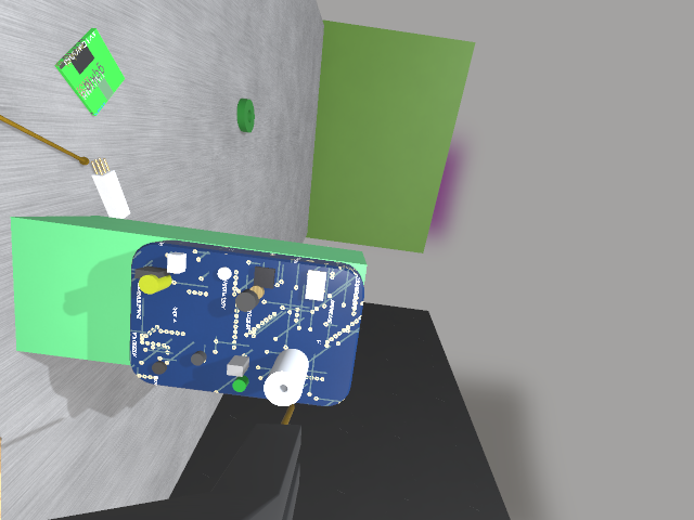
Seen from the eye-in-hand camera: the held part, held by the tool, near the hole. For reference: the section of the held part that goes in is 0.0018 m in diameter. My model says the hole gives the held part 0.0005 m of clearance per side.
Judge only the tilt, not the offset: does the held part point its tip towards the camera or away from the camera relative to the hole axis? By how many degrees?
away, 15°
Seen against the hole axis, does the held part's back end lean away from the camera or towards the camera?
towards
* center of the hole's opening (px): [283, 389]
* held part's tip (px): [293, 404]
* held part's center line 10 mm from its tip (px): [287, 417]
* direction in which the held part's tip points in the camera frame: [-0.01, 0.10, 0.99]
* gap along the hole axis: 5.6 mm
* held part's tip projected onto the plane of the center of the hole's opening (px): [296, 393]
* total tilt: 15°
